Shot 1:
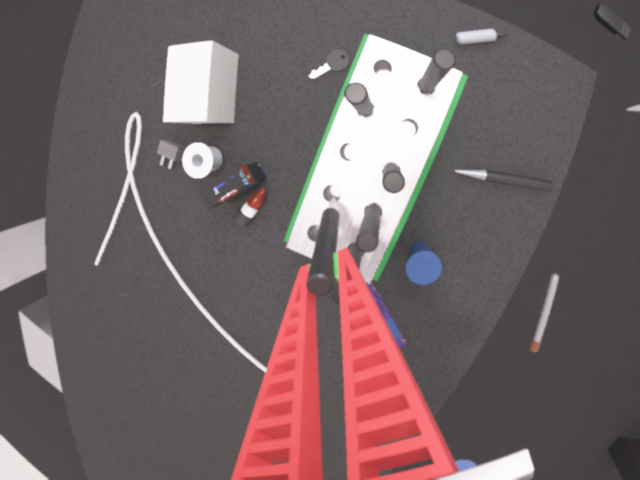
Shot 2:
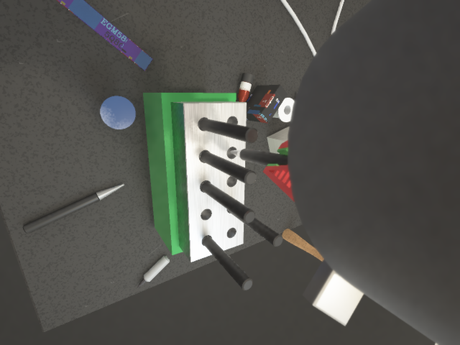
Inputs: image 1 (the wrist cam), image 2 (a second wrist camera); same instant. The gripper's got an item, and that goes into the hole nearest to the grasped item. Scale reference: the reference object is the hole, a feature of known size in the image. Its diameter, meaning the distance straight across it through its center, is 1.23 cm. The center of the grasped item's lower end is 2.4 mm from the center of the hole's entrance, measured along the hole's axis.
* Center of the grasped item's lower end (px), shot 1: [333, 198]
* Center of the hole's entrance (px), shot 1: [331, 193]
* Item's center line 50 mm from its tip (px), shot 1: [328, 230]
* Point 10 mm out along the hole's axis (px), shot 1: [329, 195]
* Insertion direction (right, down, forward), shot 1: [0.19, -0.27, 0.94]
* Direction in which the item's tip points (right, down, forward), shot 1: [0.09, -0.44, 0.89]
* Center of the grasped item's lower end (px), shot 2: [231, 151]
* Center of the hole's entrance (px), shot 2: [232, 152]
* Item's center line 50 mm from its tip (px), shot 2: [255, 156]
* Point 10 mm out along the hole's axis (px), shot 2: [237, 155]
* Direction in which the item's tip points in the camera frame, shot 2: [-0.38, -0.14, 0.91]
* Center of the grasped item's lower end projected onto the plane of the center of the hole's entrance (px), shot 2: [229, 151]
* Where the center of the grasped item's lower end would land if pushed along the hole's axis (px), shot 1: [334, 197]

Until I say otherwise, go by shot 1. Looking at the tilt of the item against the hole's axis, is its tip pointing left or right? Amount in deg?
Left, 5°

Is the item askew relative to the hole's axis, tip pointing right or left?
Left

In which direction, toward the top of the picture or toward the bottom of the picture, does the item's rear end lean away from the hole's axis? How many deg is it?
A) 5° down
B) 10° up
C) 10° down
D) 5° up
C

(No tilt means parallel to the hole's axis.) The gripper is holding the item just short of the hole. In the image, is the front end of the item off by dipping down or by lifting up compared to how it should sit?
up

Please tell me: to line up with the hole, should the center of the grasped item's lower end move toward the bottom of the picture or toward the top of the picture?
Up

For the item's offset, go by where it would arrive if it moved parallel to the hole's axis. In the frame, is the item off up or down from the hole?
down
